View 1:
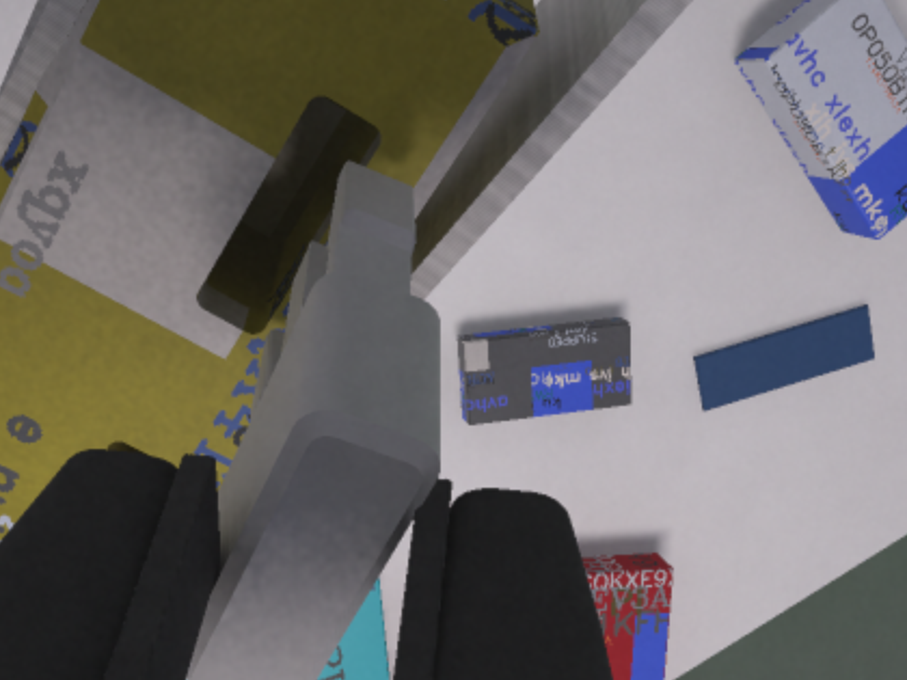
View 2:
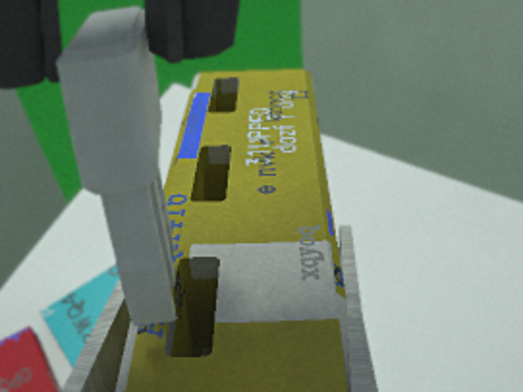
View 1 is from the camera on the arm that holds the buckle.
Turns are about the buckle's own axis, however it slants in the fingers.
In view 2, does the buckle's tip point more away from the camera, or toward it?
Away

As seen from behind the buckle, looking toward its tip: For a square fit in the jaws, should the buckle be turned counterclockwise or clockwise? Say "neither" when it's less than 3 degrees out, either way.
Counterclockwise

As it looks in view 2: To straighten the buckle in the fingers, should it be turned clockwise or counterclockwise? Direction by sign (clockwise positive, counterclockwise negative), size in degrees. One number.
-21

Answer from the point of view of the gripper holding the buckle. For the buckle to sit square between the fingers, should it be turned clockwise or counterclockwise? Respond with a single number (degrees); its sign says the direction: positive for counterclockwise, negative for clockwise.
+21
